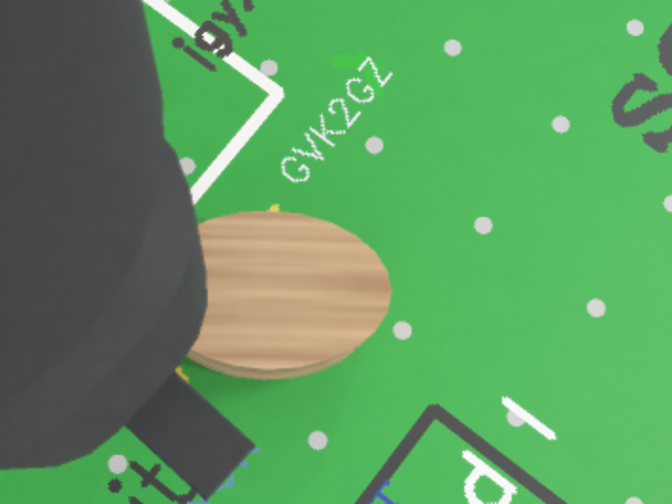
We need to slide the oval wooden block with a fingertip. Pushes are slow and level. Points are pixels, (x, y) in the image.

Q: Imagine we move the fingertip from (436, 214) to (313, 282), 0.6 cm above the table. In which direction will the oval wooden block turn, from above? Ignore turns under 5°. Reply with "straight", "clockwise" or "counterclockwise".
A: straight
